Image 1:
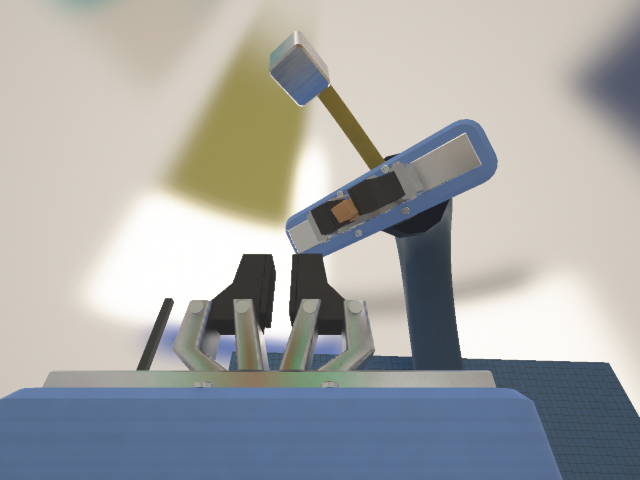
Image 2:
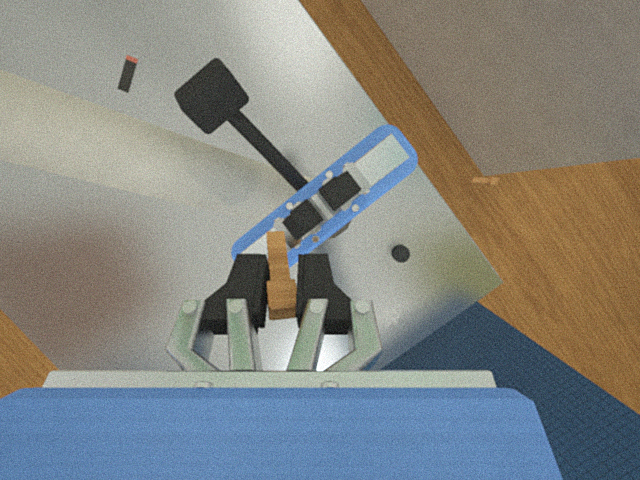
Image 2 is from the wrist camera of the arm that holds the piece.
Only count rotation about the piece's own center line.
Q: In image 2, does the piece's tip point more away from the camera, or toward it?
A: away
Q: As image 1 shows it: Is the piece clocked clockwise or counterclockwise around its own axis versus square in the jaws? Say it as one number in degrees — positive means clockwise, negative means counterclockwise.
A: -7
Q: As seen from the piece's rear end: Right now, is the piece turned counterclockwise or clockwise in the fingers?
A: clockwise
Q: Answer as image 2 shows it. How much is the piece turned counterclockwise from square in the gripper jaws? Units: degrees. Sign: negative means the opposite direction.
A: -7
